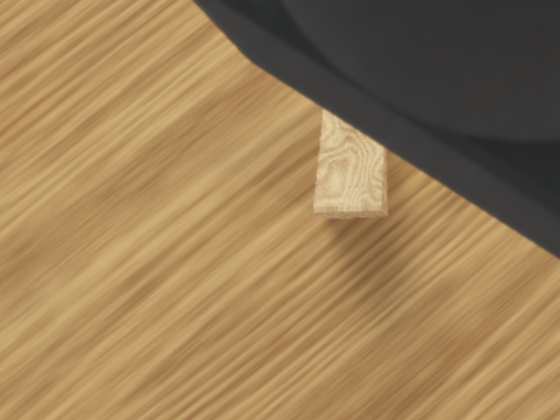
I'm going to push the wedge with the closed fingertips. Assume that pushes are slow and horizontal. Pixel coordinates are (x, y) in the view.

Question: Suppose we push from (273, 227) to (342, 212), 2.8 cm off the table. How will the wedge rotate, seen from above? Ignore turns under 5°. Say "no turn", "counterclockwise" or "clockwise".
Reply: counterclockwise
